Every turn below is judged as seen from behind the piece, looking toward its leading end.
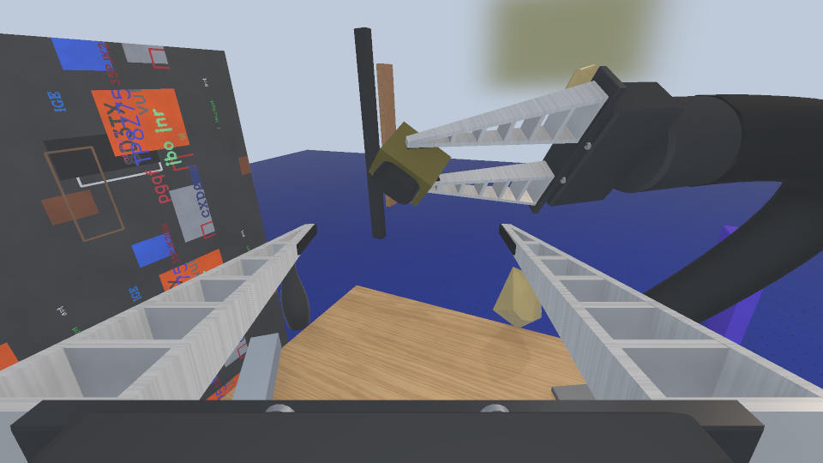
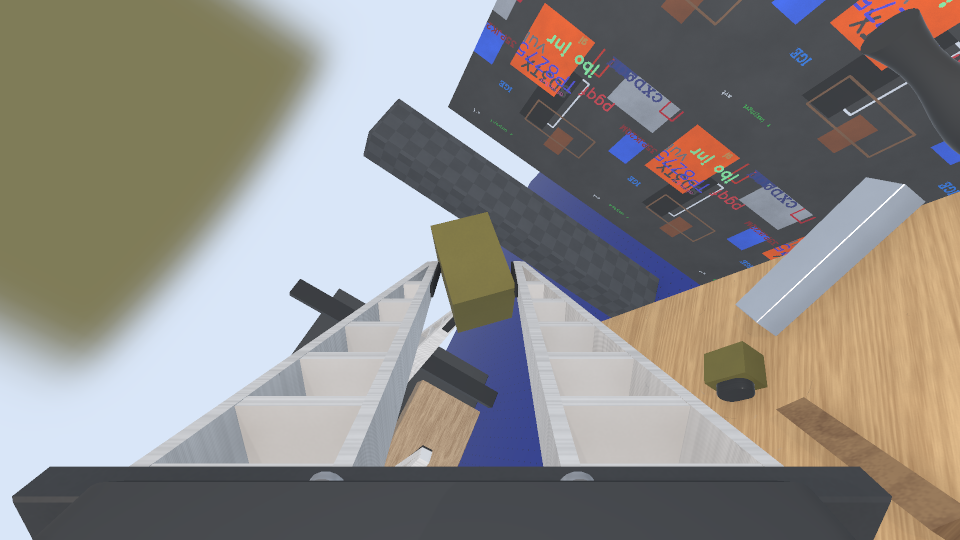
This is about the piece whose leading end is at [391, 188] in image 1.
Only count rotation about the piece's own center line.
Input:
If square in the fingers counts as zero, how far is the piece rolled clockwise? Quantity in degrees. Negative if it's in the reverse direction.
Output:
-17

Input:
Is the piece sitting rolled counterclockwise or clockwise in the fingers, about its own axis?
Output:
Counterclockwise
